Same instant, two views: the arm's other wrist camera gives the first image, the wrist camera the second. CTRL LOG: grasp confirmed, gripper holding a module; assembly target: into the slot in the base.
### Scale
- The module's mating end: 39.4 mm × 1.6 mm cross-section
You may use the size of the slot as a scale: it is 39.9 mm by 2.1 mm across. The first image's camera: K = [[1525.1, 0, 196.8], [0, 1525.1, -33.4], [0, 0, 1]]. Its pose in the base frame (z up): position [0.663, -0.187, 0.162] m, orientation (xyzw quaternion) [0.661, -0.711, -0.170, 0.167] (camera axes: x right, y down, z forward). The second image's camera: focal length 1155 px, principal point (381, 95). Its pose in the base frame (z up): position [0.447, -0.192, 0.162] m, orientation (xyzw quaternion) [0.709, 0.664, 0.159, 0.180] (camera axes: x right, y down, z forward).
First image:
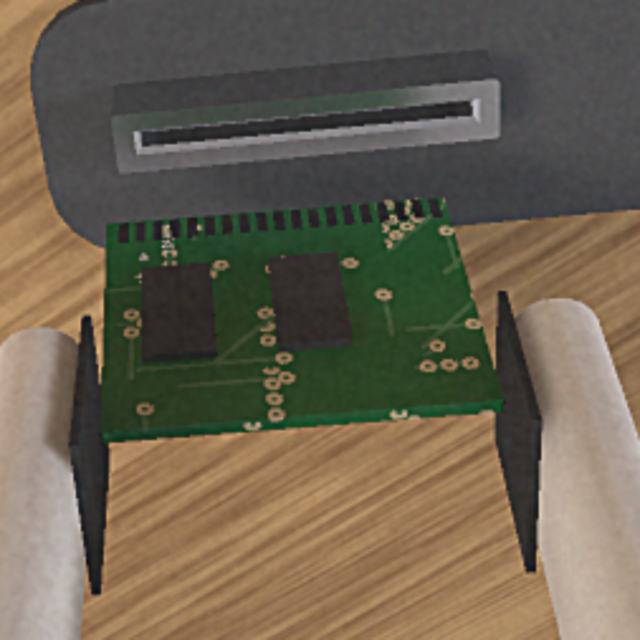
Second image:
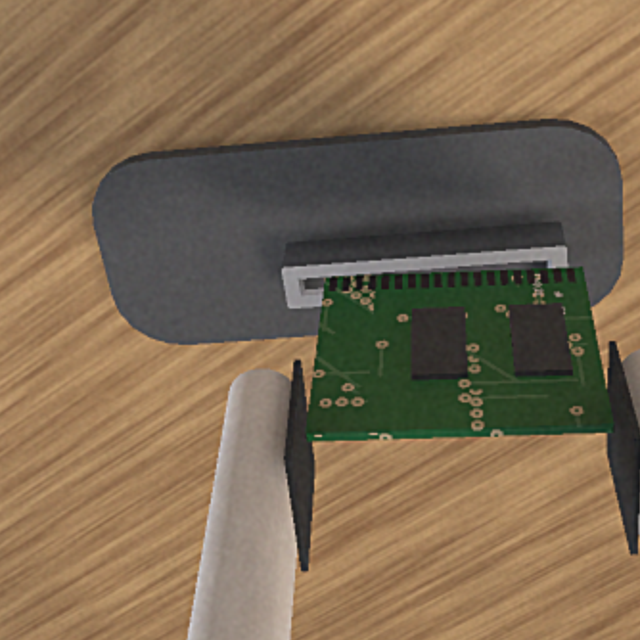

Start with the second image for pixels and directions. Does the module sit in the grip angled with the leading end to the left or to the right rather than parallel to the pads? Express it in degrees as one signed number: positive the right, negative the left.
+2
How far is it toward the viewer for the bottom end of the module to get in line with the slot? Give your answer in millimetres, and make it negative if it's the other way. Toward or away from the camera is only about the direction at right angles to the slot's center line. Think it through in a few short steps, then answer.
The second image: leading end at (453, 275), slot at (425, 277)
The first image: leading end at (275, 214), slot at (306, 127)
Let g be the gap along the axis, d the offset away from the second image's camera, and s the offset to the right in the second image
s ≈ 4.4 mm
In the second image it looks -0.3 mm out along the axis: 0.6 g + 0.8 d - 0.02 s = -0.3
In the first image it looks 9.6 mm out along the axis: 0.56 g - 0.83 d - 0.07 s = 9.6
Solving: g = 8.2 mm, d = -6.4 mm
So: -6.4
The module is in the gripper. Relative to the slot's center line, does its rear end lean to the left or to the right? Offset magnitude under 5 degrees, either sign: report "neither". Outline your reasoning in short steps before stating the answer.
Leading end at (453, 275)
30 mm back along its center line: (458, 414)
If it were straight, that would be at (462, 413)
The difference has a component of 4.5 px to the left
At about 7.67 px/mm, that's 4.5 / 7.67 = 0.6 mm
Its rear end leans asin(0.6 / 30) = 1° that way, so its leading end points to the right
So: neither
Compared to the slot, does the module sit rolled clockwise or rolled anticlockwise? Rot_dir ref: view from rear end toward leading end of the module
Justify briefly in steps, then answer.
Across its leading end, its midline runs from (326, 280) to (581, 270)
Matched to the slot, that would run from (326, 283) to (581, 267)
So it's rolled about 2° clockwise
So: clockwise
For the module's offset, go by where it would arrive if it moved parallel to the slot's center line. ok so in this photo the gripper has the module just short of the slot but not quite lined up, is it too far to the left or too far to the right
too far to the right
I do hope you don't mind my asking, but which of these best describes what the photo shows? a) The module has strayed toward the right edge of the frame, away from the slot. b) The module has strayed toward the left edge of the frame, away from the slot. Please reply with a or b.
a
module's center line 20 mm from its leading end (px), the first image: (290, 329)
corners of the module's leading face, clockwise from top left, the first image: (107, 222), (442, 195), (442, 207), (108, 233)
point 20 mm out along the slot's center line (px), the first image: (320, 230)
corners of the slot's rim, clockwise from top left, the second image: (302, 281), (548, 263), (548, 273), (304, 292)
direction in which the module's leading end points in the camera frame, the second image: [0.03, -0.47, 0.88]
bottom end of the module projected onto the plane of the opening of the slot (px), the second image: (451, 244)
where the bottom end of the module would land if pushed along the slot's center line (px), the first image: (271, 173)
